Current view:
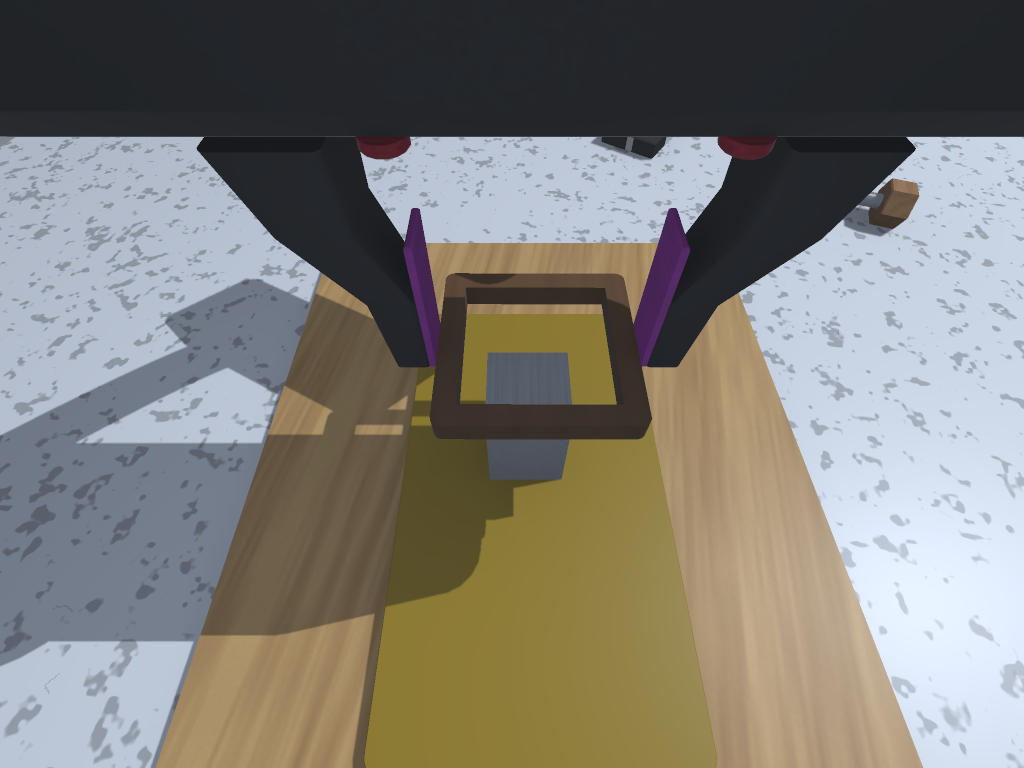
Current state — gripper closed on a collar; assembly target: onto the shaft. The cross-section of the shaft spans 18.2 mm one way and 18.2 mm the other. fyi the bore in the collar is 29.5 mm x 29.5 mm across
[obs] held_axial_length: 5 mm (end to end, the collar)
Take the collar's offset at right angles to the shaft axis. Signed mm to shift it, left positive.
1 mm

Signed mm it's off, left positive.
-1 mm

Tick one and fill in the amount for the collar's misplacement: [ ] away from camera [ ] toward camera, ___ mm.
Away from camera, 1 mm
